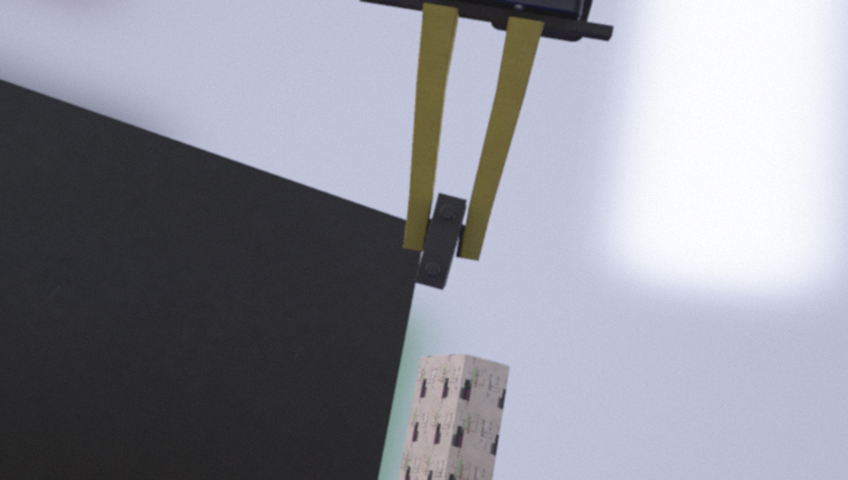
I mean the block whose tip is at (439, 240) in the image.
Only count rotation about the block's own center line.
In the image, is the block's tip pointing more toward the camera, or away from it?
Toward
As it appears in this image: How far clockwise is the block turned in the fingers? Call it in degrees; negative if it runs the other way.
5
